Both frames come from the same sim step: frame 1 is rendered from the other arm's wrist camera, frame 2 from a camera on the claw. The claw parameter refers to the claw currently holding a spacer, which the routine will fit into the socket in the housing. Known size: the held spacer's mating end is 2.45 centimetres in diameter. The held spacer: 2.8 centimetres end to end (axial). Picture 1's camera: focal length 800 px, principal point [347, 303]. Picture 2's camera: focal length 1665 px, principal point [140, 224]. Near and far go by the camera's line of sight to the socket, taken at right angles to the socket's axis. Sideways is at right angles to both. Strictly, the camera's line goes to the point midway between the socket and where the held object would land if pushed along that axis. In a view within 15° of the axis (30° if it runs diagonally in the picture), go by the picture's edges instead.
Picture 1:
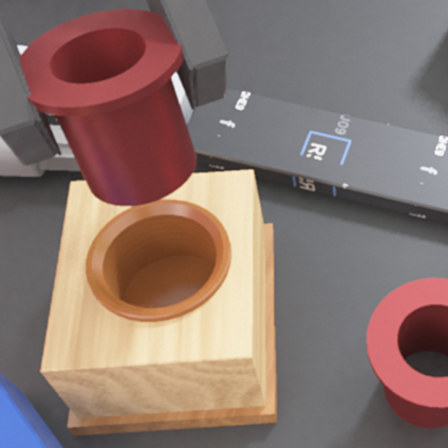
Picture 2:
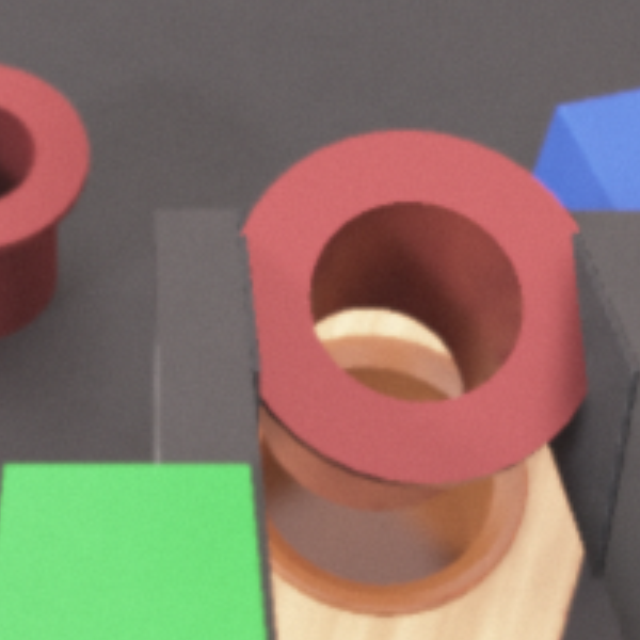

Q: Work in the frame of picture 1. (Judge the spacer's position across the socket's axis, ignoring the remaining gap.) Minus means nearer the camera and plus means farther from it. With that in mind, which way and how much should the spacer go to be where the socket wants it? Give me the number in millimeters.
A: -4 mm
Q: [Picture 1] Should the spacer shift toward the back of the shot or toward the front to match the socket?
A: Toward the front
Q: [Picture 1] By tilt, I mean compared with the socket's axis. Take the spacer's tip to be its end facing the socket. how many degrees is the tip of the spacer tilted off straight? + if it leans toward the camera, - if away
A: +9.5°
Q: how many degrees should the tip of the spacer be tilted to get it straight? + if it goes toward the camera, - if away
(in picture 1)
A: -9.5°
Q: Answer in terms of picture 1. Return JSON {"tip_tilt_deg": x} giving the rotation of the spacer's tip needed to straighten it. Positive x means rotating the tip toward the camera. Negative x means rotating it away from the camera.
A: {"tip_tilt_deg": -9.5}
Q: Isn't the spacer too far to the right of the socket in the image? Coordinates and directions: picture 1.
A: Yes
